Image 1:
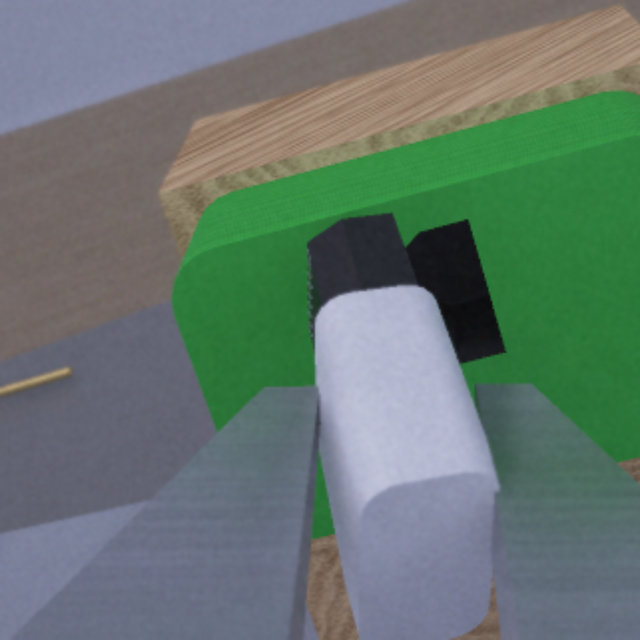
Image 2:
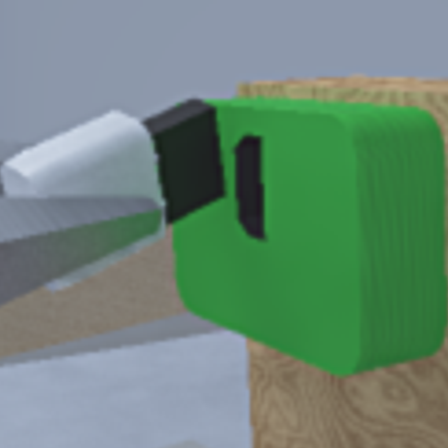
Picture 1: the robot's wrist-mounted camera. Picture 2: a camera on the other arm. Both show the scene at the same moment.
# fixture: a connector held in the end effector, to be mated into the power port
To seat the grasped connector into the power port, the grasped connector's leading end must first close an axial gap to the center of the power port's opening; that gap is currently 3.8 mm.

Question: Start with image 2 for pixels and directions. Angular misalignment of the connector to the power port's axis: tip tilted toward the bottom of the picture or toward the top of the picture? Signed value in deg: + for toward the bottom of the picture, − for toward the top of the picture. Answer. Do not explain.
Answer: -17

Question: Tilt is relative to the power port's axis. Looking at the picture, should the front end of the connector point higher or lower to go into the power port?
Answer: lower

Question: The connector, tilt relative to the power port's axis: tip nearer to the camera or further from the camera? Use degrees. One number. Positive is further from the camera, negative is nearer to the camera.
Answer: 6

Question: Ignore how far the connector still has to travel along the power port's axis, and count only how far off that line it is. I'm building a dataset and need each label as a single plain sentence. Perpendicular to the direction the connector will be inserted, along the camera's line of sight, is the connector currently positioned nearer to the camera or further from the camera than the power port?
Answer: It is positioned further from the camera.

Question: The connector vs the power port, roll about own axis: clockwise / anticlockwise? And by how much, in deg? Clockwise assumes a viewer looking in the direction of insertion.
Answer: 15 deg clockwise

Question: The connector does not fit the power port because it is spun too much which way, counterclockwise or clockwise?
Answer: clockwise
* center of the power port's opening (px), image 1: (447, 297)
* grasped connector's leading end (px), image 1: (349, 278)
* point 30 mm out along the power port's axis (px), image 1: (461, 419)
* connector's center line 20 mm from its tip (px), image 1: (378, 384)
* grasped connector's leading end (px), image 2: (204, 143)
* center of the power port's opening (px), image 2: (249, 186)
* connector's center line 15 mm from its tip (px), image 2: (150, 169)
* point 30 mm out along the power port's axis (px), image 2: (118, 201)
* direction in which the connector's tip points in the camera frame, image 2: [0.71, -0.38, 0.60]
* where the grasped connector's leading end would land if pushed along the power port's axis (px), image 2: (220, 141)
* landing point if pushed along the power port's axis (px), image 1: (350, 266)
